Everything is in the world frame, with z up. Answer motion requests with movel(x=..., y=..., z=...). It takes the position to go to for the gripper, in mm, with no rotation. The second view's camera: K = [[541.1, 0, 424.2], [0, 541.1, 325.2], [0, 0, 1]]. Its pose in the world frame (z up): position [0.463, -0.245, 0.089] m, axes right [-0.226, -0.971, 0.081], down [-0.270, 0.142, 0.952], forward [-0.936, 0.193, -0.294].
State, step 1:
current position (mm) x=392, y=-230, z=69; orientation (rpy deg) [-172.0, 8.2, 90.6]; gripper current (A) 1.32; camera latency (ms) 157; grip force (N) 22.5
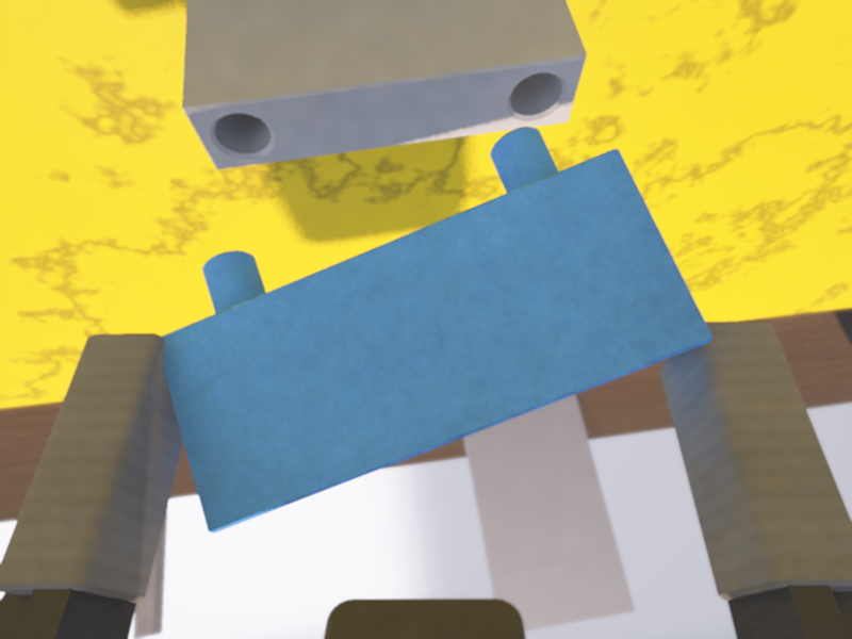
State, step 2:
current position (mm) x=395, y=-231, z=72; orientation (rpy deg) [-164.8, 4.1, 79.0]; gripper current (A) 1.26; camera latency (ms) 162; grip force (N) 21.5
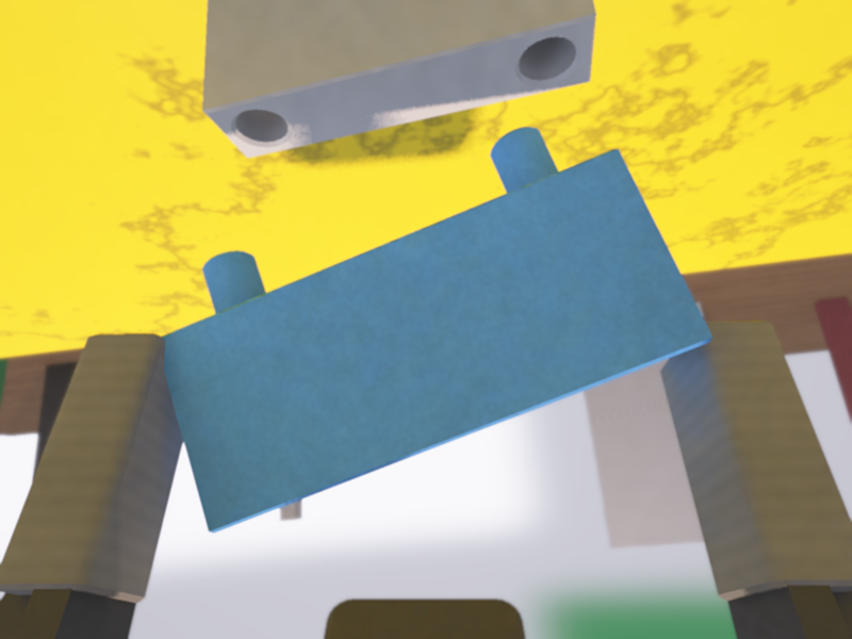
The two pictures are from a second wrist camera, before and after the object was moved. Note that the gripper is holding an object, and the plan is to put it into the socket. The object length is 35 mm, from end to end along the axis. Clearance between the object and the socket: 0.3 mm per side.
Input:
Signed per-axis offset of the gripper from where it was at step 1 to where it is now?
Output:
x=3, y=-1, z=3
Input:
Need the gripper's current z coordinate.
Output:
72 mm
